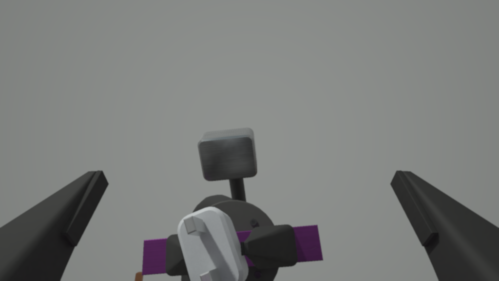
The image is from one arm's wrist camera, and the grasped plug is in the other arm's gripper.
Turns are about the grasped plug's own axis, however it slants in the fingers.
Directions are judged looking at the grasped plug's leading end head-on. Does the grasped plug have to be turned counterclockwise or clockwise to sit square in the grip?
clockwise
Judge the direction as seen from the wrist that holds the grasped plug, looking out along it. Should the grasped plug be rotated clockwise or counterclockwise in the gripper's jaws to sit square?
counterclockwise
